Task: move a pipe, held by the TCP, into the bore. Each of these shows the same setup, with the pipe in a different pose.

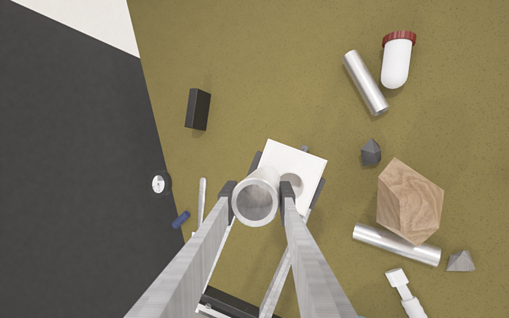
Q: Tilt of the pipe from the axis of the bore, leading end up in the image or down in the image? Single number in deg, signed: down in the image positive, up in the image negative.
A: 1.6
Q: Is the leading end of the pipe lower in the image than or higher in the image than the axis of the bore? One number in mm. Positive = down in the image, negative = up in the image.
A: -6.4
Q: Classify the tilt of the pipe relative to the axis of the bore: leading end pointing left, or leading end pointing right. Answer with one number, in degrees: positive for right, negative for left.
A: 1.9
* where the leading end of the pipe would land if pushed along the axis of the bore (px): x=266, y=178

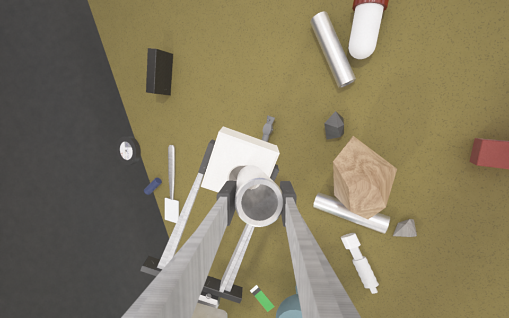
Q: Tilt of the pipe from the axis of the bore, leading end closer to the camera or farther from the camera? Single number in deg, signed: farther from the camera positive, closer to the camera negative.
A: 14.1
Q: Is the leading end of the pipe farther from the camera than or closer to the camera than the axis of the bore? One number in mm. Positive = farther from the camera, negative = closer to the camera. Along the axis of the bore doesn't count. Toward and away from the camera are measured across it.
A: -2.7
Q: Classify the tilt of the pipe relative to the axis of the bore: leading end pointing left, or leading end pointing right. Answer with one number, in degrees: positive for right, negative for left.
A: -2.1
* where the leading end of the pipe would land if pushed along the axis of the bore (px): x=251, y=176

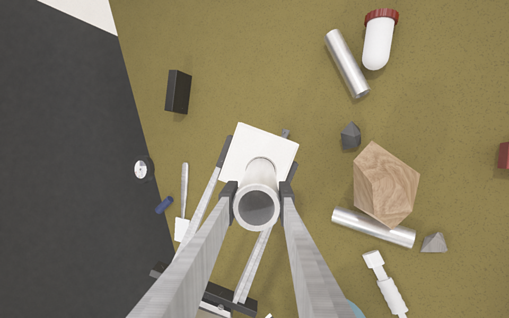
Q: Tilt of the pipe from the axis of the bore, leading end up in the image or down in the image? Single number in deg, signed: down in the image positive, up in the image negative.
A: 0.0
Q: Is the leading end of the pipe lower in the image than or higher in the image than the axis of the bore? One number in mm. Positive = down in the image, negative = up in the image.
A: 0.0
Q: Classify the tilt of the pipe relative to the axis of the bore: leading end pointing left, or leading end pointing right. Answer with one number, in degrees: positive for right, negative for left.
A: -0.1
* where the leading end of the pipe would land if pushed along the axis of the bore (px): x=260, y=171

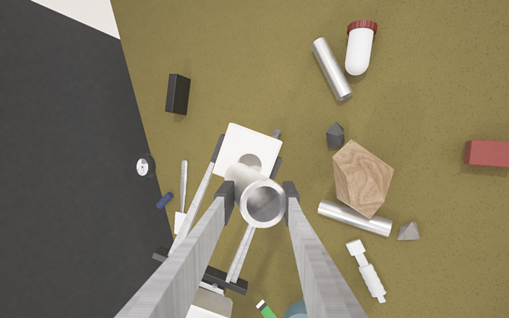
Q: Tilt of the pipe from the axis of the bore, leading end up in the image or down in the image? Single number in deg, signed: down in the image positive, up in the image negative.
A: 3.3
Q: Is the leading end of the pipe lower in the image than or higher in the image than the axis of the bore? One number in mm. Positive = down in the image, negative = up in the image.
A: 3.2
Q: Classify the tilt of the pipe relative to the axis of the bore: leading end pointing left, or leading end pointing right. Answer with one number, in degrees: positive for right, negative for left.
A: -13.5
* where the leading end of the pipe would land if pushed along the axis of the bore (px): x=242, y=169

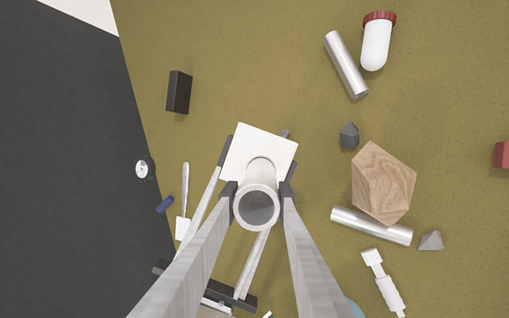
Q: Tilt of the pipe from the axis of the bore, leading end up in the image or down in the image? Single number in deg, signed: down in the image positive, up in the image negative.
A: 0.0
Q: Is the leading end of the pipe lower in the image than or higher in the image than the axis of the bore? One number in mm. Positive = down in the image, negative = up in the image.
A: 0.0
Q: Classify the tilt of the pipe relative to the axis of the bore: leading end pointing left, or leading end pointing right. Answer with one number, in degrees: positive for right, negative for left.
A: 0.0
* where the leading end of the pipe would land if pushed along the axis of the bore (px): x=260, y=170

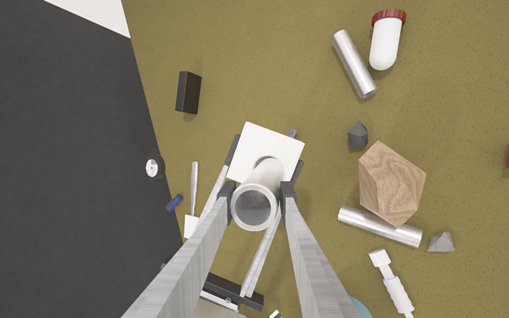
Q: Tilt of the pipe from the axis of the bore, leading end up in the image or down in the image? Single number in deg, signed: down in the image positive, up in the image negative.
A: -0.1
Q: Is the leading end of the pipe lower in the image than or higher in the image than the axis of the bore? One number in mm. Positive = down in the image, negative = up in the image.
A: 0.2
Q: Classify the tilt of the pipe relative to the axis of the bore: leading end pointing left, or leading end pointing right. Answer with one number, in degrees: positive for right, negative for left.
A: 4.1
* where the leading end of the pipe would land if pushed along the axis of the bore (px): x=271, y=170
